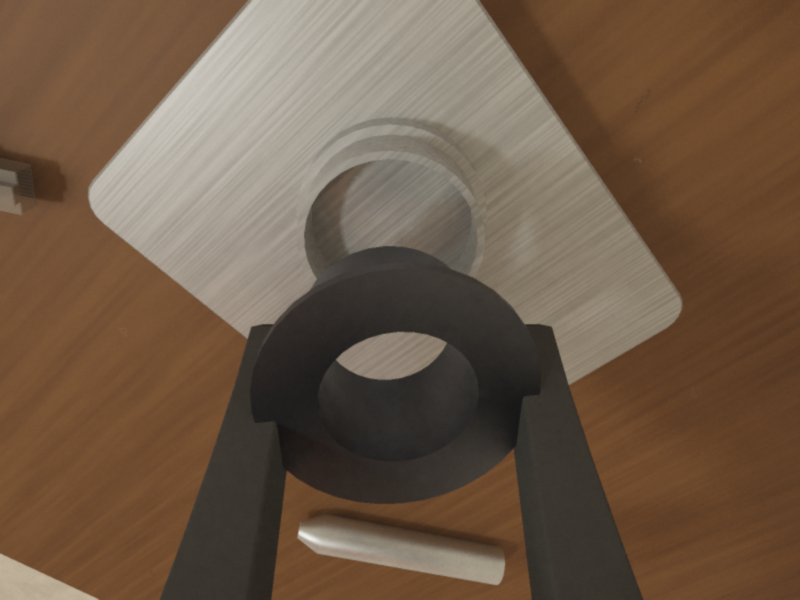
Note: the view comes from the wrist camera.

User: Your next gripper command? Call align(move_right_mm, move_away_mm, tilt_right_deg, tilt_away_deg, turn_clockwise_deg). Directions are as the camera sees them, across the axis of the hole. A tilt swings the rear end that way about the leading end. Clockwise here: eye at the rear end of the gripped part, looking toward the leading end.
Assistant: align(-0.1, -6.3, -5, 4, 0)
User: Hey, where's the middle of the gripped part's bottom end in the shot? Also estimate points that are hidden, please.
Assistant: (387,326)
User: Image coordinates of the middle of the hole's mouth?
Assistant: (390,245)
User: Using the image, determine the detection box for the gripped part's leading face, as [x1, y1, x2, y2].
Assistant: [301, 246, 472, 395]
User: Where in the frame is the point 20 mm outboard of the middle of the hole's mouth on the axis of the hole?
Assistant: (388,294)
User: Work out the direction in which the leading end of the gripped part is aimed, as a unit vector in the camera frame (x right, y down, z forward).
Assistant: [-0.10, -0.47, 0.88]
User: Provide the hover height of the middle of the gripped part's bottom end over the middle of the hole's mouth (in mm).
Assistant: 20.8 mm
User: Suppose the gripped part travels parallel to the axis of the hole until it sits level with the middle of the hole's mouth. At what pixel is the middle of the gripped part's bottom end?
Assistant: (390,272)
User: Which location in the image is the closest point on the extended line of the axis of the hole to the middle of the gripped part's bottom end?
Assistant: (388,296)
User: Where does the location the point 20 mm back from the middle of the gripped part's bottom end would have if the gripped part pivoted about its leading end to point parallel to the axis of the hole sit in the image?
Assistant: (384,402)
